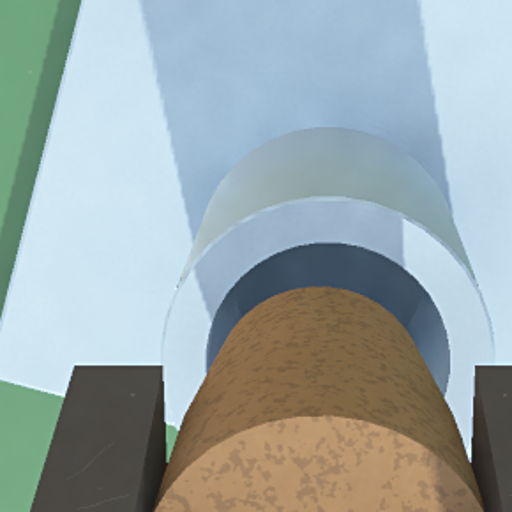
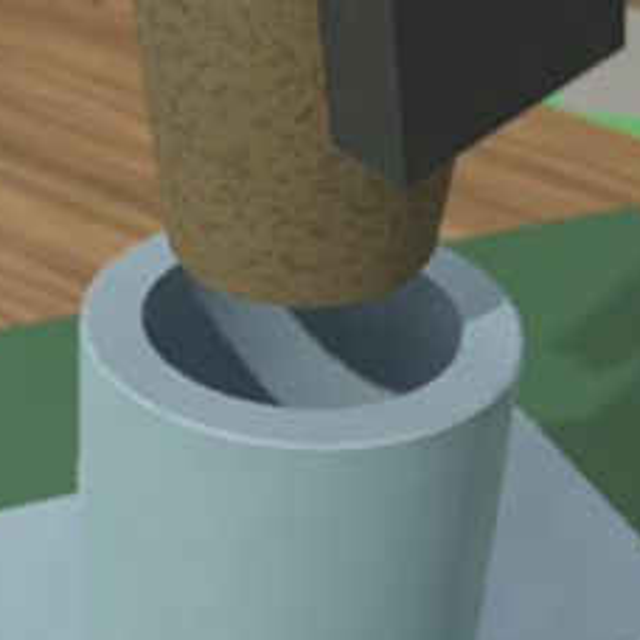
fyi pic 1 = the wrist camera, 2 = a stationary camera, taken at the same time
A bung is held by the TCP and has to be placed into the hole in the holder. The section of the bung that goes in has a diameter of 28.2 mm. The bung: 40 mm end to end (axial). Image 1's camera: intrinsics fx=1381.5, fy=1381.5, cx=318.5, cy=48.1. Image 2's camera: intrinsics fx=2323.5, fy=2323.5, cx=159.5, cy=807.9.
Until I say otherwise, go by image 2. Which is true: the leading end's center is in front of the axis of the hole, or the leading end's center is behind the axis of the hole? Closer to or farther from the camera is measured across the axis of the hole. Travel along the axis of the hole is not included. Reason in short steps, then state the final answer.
Image 2: leading end at (302, 231), hole at (302, 319)
Image 1: leading end at (319, 387), hole at (327, 362)
Let g be the gap along the axis, d the offset away from image 2's camera, and s the offset to the right in image 2
s ≈ -0.7 mm
In image 2 it looks 7.4 mm out along the axis: 0.86 g + 0.52 d = 7.4
In image 1 it looks 2.7 mm out along the axis: 0.33 g - 0.65 d - 0.69 s = 2.7
Solving: g = 8.2 mm, d = 0.7 mm
Answer: Behind

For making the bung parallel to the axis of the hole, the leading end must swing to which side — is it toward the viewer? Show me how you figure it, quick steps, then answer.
Leading end at (302, 231)
10 mm back along its center line: (305, 124)
If it were straight, that would be at (310, 122)
The difference has a component of 2.6 px toward the viewer
At about 5.65 px/mm, that's 2.6 / 5.65 = 0.5 mm
Its rear end leans asin(0.5 / 10) = 3° that way, so its leading end points away from the viewer
Answer: Yes

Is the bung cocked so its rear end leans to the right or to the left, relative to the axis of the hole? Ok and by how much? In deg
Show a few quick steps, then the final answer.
Leading end at (302, 231)
10 mm back along its center line: (305, 124)
If it were straight, that would be at (310, 122)
The difference has a component of 4.7 px to the left
At about 12.11 px/mm, that's 4.7 / 12.11 = 0.4 mm
Its rear end leans asin(0.4 / 10) = 2° that way, so its leading end points to the right
Answer: 2 degrees left

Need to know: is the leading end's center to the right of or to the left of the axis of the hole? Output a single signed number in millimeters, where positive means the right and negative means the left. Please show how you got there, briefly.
Leading end at (302, 231), hole at (302, 319)
Gap along the axis ≈ 8.2 mm
Pushed straight in, it lands at (295, 314)
Its miss has a component of 7.5 px to the left
Scale that way ≈ 11.38 px/mm
Offset = 7.5 / 11.38 = 0.7 mm
Answer: -0.7

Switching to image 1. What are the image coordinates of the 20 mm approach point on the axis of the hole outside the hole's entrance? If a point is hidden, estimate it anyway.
(327, 428)

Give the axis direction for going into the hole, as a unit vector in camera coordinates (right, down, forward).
[0.01, -0.11, 0.99]

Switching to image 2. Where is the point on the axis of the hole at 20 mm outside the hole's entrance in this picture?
(320, 106)

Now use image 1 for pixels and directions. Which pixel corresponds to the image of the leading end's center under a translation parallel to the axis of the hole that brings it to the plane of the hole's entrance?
(319, 362)

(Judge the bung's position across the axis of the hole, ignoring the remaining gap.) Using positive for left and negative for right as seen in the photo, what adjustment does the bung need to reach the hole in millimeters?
-1.0 mm

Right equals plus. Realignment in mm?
1.0 mm
